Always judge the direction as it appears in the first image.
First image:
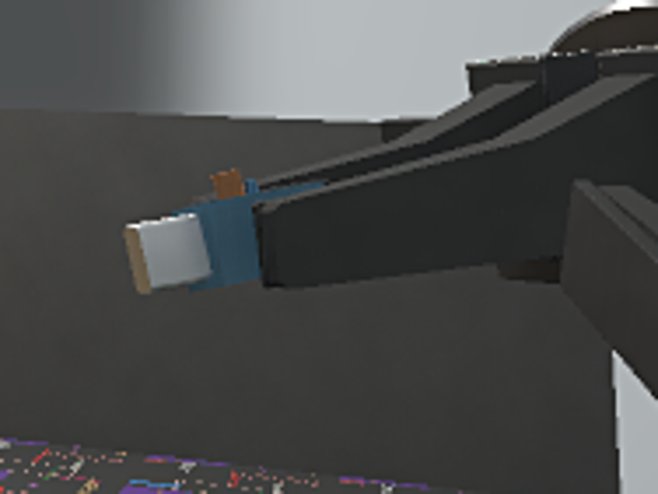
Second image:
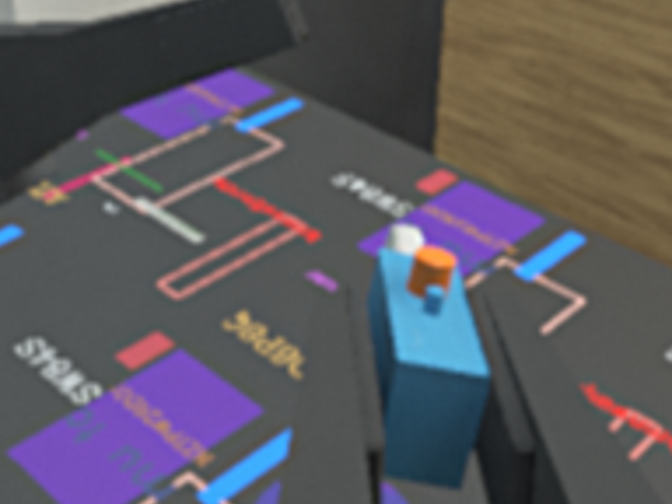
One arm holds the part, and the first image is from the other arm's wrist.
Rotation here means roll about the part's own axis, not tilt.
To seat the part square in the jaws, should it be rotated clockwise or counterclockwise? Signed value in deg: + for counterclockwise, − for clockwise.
-11
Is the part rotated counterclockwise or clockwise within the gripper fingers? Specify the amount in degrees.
11° counterclockwise
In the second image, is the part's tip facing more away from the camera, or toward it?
Away
